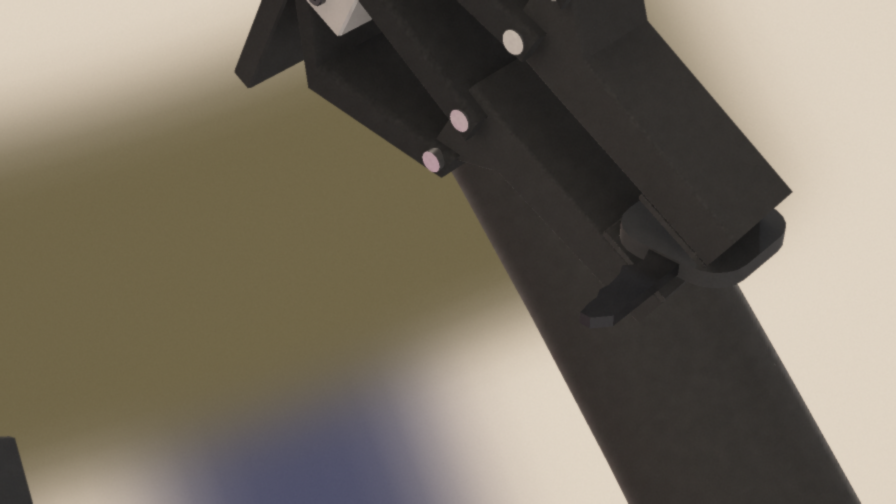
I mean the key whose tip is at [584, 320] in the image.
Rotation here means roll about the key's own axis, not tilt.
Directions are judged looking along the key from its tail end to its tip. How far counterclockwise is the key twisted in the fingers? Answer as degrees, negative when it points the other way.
-32
